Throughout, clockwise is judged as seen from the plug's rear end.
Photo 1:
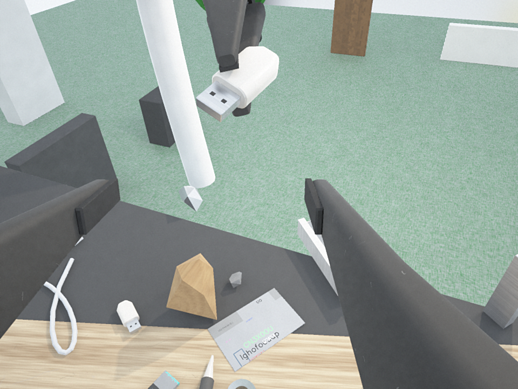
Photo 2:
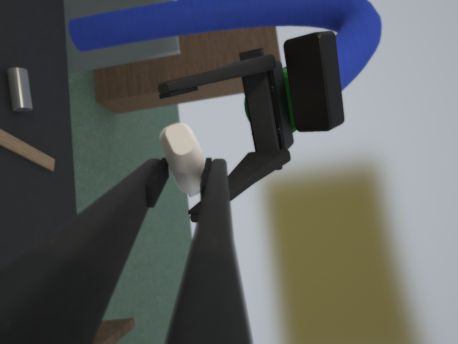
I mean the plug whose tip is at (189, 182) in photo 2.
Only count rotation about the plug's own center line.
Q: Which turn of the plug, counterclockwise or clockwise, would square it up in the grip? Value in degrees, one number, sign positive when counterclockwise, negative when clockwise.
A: -26

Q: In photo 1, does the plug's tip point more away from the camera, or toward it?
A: toward
